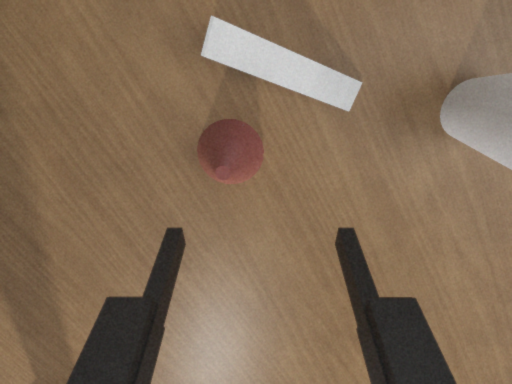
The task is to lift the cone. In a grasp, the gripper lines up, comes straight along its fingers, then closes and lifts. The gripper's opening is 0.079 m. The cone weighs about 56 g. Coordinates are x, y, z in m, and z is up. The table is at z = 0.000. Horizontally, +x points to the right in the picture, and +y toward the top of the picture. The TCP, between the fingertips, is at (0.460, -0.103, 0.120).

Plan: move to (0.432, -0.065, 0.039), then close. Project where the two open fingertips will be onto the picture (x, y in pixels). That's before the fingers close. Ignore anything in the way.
(168, 133) and (276, 133)

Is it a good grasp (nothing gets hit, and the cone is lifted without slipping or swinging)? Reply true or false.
false

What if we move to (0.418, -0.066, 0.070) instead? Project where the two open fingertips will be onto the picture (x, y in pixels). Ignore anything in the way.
(132, 143) and (257, 143)

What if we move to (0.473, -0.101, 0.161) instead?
(192, 284) and (395, 285)

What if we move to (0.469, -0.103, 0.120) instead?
(201, 235) and (353, 235)
